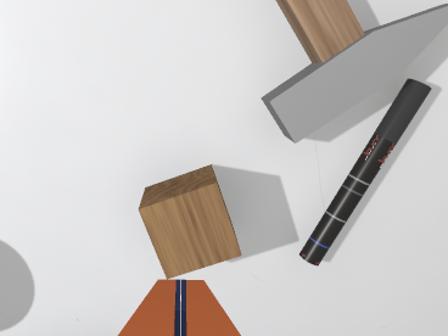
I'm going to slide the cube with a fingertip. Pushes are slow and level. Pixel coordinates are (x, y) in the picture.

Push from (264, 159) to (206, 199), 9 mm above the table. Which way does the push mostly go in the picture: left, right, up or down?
left

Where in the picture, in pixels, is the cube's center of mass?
(190, 219)

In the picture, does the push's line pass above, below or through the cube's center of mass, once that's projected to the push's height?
Through it

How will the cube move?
It slides along with almost no turn.
